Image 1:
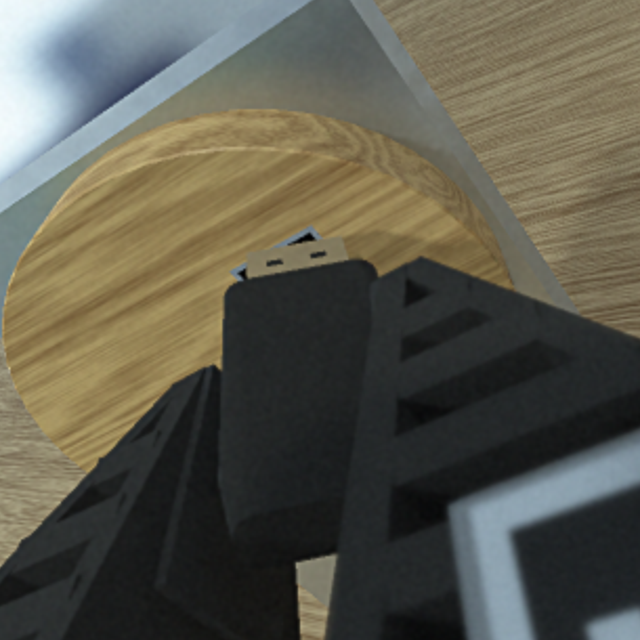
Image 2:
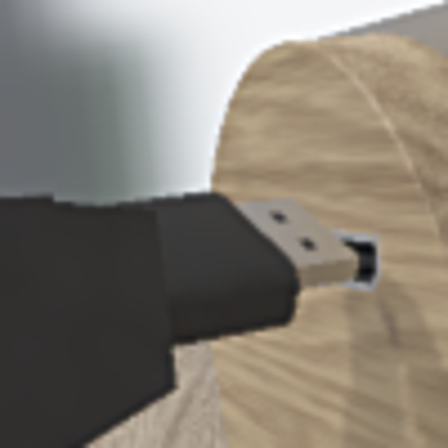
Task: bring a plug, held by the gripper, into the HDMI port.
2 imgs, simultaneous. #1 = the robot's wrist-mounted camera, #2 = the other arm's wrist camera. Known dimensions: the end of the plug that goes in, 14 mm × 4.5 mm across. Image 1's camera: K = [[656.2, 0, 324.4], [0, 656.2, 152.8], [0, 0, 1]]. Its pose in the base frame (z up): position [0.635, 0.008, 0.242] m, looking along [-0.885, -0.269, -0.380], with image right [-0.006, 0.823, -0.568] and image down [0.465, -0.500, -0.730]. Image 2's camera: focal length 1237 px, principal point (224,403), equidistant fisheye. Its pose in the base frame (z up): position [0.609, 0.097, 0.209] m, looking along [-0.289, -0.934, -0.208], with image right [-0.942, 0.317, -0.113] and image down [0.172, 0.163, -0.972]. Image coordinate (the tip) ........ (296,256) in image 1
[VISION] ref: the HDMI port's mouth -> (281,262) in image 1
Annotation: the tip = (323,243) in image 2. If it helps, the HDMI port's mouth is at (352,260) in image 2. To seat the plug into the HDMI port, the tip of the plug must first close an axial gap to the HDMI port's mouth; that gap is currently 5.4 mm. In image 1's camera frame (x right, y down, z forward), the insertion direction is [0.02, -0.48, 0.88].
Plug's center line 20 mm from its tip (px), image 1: (310,344)
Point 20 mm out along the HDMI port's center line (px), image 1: (269,357)
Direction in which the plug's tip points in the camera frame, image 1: [-0.13, -0.38, 0.92]
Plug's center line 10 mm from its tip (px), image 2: (243,256)
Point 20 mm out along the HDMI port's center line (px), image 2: (186,284)
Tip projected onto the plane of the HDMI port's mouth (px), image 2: (368,237)
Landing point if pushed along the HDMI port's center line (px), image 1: (298,234)

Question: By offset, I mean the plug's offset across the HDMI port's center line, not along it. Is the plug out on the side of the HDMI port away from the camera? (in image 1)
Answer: No

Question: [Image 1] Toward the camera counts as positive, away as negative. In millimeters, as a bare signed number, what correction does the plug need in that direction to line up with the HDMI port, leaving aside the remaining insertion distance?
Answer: -5.7

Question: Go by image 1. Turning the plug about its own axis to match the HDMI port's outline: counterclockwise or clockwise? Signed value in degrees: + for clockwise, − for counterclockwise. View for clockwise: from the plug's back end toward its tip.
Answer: -27

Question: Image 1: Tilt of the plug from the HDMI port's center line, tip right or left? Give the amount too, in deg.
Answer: Left, 8 degrees

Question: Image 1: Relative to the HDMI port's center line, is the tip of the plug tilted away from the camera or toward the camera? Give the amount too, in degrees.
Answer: Away, 7 degrees

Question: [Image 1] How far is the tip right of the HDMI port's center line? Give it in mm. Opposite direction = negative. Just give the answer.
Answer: 2.1
